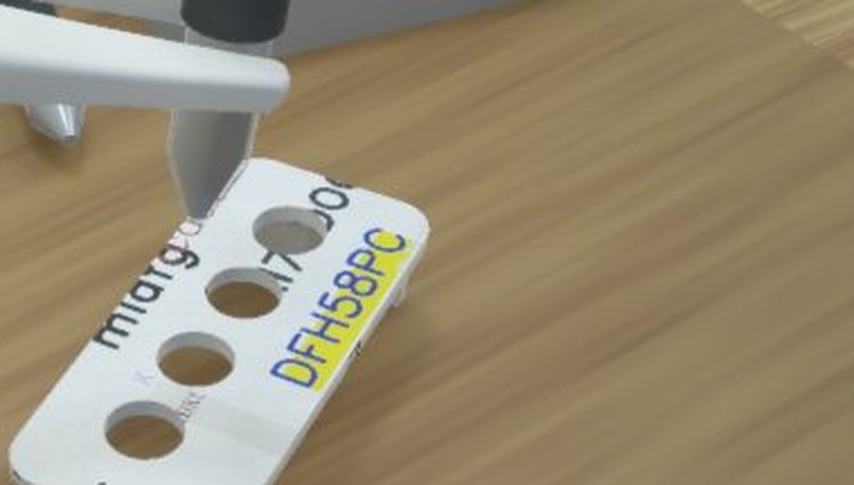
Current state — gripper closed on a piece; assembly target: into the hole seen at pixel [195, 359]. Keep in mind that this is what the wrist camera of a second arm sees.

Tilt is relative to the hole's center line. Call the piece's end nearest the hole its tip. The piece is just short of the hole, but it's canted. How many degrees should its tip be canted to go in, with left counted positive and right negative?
-6°
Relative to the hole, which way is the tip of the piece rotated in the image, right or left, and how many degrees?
Left, 6 degrees
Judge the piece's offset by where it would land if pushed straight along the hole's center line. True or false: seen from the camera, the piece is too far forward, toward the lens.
True
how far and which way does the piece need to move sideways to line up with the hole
1.3 mm right
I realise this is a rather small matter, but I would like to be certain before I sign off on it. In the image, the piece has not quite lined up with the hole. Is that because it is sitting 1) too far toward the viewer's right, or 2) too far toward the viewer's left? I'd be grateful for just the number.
2
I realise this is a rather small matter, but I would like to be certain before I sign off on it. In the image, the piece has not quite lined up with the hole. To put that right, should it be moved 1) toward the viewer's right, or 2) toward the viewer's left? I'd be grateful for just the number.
1
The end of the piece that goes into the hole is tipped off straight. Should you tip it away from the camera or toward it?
away
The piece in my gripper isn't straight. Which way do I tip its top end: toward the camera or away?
Toward the camera.
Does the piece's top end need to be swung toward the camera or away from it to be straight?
The top end needs to be swung toward the camera.
